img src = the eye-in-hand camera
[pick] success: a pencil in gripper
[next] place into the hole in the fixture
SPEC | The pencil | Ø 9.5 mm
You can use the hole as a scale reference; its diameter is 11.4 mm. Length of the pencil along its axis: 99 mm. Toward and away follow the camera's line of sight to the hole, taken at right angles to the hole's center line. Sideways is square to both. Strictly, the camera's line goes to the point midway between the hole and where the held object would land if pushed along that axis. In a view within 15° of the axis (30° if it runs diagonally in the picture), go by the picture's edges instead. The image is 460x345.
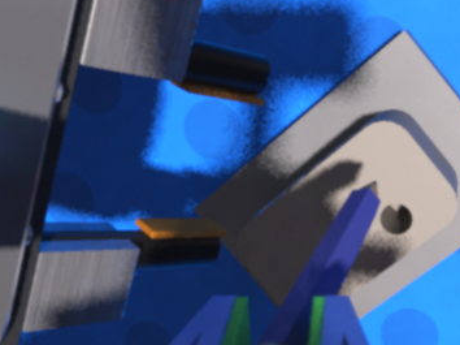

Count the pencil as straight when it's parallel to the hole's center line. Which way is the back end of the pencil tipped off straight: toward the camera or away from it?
The back end is tipped away from the camera.

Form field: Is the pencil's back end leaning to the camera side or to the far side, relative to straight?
The back end leans 8° to the far side.

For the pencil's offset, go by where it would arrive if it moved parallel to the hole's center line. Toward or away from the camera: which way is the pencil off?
Toward the camera

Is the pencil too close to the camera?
Yes.

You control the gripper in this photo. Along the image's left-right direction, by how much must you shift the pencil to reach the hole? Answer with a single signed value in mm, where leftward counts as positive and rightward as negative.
-10.6 mm
